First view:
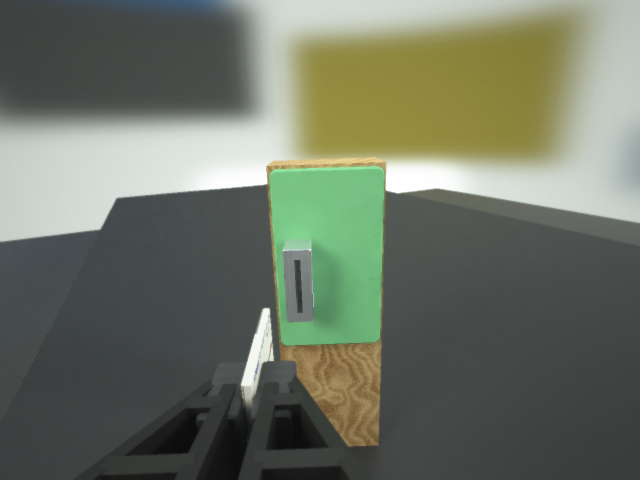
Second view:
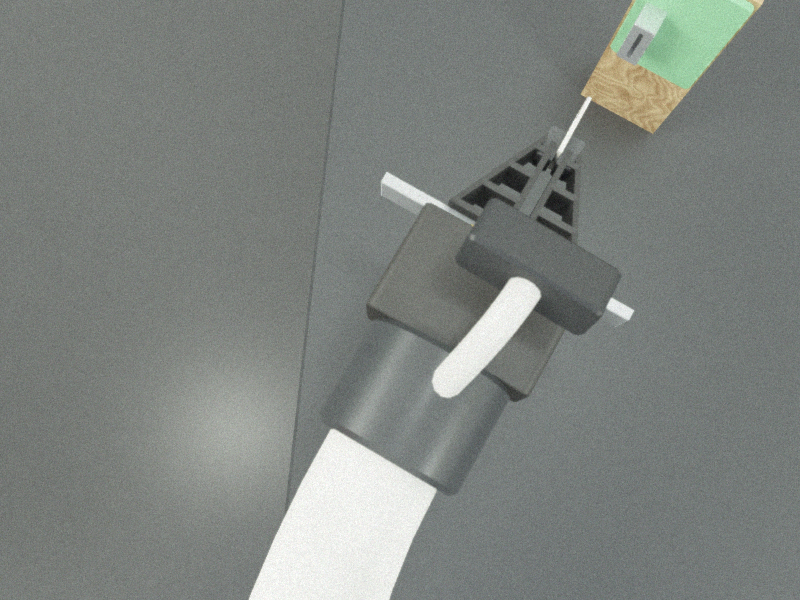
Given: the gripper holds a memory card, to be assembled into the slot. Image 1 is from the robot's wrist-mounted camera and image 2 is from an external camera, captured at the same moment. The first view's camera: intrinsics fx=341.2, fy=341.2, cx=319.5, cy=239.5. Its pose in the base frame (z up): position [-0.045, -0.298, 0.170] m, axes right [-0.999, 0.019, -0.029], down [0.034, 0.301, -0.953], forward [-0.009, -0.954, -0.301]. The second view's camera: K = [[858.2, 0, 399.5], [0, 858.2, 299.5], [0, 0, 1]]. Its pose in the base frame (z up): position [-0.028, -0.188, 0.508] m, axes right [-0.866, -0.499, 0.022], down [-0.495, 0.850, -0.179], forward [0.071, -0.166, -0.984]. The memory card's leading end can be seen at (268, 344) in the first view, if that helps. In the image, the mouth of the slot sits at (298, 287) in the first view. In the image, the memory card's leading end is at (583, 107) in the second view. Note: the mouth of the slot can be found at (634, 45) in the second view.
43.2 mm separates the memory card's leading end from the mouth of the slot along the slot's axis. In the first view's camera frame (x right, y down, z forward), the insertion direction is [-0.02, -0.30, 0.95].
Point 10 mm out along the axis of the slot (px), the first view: (297, 298)
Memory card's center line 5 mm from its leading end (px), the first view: (266, 355)
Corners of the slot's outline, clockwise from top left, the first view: (294, 260), (300, 259), (302, 313), (297, 313)
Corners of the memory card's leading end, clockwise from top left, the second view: (587, 96), (591, 98), (579, 118), (576, 116)
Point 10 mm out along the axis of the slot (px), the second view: (625, 61)
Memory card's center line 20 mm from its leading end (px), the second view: (565, 140)
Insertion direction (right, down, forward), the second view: [0.50, -0.85, 0.17]
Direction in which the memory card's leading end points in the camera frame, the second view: [0.49, -0.85, 0.19]
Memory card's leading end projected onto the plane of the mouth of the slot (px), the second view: (623, 37)
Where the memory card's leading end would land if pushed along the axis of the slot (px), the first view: (281, 283)

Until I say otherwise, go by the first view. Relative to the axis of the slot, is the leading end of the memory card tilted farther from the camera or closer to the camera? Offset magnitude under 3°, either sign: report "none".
none

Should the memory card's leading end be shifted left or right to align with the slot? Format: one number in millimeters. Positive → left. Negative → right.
-7.2

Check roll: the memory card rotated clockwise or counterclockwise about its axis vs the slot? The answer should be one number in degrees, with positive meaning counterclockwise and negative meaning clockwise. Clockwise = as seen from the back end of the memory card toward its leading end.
0

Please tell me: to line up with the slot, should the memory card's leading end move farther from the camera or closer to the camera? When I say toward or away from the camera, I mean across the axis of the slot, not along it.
Farther

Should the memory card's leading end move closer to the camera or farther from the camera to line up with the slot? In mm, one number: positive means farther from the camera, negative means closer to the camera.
0.7

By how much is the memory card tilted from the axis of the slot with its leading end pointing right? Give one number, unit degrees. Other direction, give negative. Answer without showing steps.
-1

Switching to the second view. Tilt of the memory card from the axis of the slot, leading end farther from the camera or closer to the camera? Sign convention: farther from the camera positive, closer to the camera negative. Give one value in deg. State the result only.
1
